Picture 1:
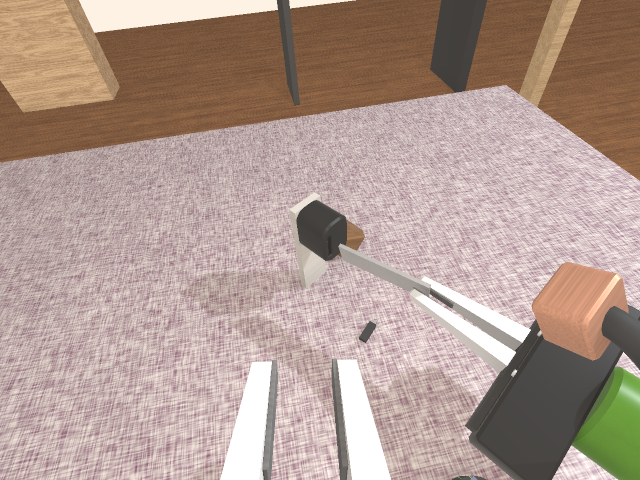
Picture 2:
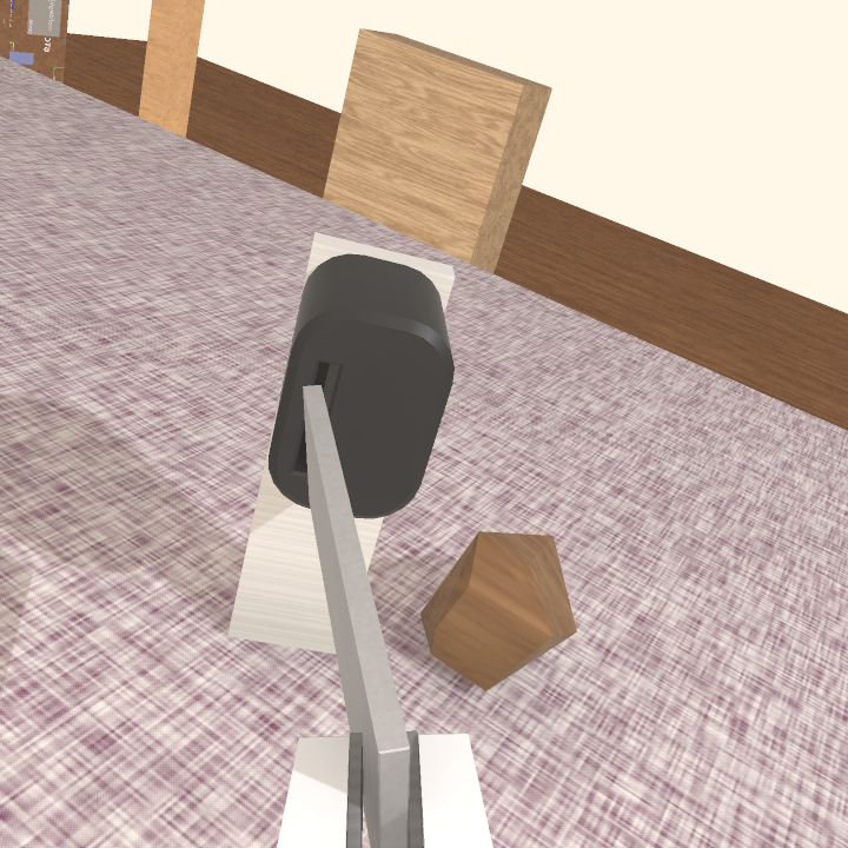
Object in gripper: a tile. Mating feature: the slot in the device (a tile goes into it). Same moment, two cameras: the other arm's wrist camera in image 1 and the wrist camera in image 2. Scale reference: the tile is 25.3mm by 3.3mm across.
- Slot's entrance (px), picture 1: (330, 246)
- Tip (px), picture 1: (341, 251)
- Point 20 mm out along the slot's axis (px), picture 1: (346, 257)
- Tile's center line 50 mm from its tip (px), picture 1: (391, 275)
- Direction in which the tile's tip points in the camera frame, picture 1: [-0.82, -0.38, 0.44]
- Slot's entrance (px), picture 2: (315, 421)
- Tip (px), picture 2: (314, 444)
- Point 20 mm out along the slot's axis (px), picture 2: (310, 472)
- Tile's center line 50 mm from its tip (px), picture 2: (352, 625)
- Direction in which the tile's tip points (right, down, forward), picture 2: [-0.21, -0.49, 0.84]
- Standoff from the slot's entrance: 14.2 mm
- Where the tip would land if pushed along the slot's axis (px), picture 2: (318, 409)
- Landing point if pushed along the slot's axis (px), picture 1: (330, 244)

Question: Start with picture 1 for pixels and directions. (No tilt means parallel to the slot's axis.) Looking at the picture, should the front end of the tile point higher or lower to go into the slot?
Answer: higher

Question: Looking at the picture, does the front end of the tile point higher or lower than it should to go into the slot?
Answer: lower

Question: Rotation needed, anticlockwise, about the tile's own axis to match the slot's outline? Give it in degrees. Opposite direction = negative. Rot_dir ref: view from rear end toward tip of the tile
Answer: -14

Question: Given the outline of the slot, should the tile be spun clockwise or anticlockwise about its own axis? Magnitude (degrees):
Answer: Clockwise, 14°

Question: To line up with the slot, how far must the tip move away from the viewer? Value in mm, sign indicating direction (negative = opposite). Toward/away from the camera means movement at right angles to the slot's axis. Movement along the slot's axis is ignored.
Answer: 2.3

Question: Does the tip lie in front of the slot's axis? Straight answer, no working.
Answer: Yes

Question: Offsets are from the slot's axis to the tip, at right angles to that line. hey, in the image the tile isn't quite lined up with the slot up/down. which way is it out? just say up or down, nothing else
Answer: up

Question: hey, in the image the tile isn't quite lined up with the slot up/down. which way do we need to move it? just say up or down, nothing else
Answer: down

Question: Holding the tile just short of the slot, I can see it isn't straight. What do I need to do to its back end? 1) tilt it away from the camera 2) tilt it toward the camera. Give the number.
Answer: 2

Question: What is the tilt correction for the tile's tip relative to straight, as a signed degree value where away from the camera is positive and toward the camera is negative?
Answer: +4°
